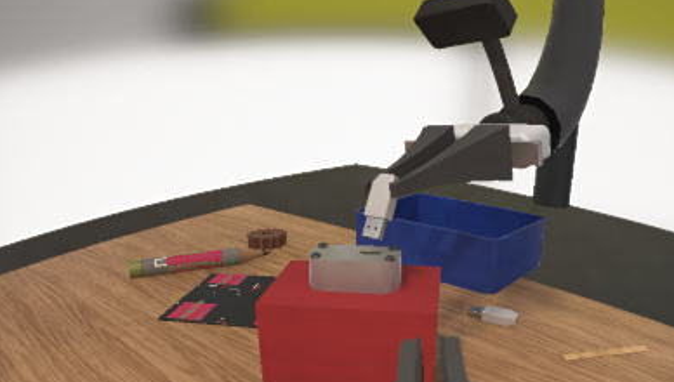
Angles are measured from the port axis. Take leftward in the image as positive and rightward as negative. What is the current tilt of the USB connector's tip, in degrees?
14°

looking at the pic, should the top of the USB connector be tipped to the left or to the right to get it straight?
left

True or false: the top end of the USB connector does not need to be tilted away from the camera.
True
